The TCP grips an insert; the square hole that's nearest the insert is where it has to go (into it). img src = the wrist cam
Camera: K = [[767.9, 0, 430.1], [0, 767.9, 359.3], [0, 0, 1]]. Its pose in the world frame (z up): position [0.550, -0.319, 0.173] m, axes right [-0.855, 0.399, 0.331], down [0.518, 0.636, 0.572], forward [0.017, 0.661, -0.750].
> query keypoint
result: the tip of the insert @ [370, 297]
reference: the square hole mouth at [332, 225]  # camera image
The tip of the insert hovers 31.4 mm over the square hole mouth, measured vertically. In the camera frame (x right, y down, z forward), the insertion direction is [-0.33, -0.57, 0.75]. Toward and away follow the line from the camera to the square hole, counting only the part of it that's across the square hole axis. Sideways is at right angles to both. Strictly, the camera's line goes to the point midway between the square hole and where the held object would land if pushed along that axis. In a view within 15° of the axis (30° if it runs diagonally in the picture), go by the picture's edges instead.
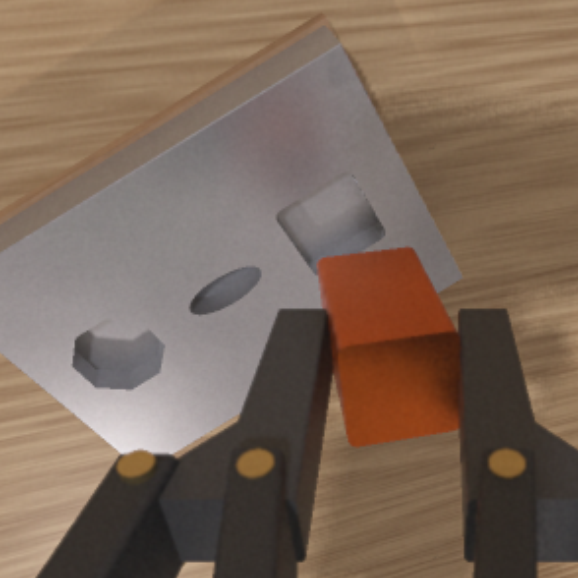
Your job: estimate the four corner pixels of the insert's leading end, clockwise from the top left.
[315, 258], [415, 245], [420, 332], [327, 346]

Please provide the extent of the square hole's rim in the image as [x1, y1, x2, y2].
[272, 168, 388, 278]

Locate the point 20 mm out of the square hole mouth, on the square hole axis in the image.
[355, 268]

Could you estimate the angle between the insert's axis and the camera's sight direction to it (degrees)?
27.1

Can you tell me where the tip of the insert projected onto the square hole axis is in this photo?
[370, 297]

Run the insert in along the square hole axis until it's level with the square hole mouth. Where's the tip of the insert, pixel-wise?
[332, 225]

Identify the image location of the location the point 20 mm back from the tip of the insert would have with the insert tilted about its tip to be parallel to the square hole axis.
[401, 355]

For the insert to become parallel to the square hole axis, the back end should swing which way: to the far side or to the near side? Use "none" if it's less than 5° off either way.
far side

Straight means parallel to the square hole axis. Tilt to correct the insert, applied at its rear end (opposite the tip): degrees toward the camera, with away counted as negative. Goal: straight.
-8.3°

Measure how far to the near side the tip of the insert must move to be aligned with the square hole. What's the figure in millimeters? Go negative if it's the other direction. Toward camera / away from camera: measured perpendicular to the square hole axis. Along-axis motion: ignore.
0.0

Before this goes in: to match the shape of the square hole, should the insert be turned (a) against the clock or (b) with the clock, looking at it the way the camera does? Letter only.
a

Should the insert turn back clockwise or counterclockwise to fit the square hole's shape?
counterclockwise

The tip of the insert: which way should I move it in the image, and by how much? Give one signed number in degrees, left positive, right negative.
4.0°

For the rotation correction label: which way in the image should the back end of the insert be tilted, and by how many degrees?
Right, 4.0°

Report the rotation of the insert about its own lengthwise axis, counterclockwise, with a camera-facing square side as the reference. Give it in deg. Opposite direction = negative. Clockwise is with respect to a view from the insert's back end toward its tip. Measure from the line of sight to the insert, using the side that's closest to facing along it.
-12.5

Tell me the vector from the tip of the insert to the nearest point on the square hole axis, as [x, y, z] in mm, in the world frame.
[-0.1, 0.0, 0.0]

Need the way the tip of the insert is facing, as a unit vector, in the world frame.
[-0.06, 0.15, -0.99]

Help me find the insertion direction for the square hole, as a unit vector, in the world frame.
[0.00, 0.00, -1.00]

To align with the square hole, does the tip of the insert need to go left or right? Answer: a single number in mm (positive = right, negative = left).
0.1
